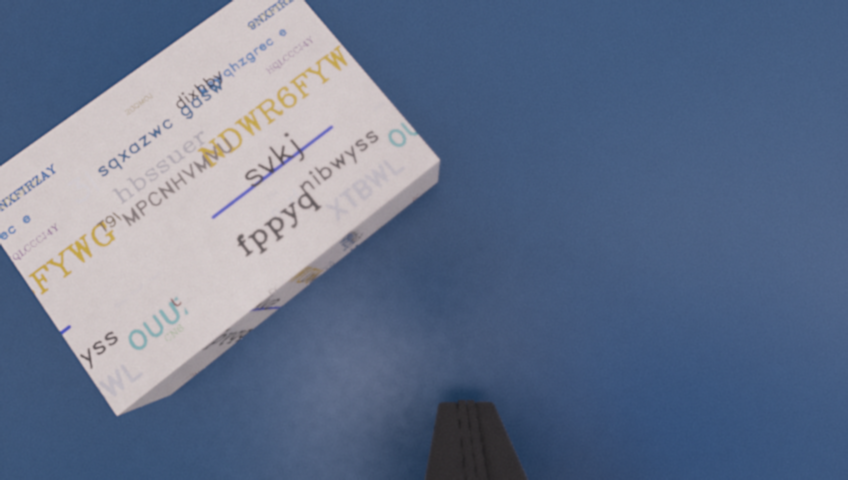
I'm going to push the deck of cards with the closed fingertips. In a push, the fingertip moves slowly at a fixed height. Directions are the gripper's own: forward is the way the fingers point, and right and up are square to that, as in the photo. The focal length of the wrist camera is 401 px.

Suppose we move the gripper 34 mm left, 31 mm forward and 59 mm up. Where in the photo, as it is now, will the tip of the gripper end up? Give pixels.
(341, 166)

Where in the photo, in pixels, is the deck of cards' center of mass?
(222, 186)

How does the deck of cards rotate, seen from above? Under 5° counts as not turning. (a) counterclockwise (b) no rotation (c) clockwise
a
